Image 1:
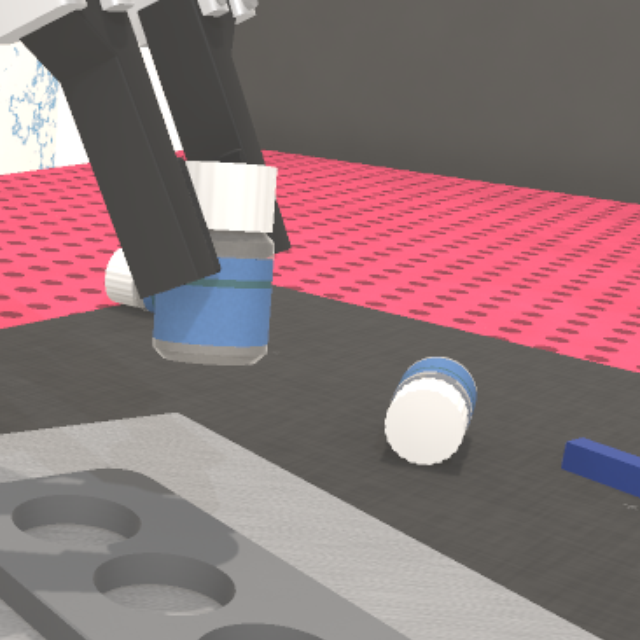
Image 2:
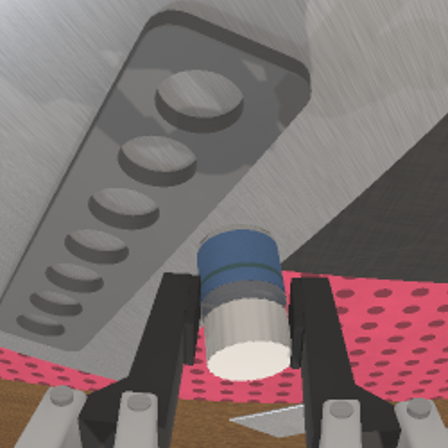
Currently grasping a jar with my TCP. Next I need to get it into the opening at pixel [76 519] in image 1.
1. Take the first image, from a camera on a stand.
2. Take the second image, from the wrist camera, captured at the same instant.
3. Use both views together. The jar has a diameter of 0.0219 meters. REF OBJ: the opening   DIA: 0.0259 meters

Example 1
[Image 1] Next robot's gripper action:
Swing the jar's back end 10° to the near side, pivoting on its leading end. Shift the jar 23 mm left and 2 mm to the near side. Then guide it straight in.
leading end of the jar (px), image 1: (208, 359)
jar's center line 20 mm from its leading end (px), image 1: (215, 254)
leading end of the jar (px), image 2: (236, 244)
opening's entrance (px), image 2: (199, 103)
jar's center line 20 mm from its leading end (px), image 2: (243, 305)
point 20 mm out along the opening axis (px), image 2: (193, 156)
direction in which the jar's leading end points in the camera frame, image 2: [-0.06, -0.58, 0.81]
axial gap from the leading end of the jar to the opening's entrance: 35 mm
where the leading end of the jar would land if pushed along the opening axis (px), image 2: (240, 149)
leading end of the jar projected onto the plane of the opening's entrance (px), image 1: (191, 526)
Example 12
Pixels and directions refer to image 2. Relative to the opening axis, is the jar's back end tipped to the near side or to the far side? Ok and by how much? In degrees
near side, 7°
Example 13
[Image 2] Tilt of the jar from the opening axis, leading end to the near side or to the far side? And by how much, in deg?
far side, 7°
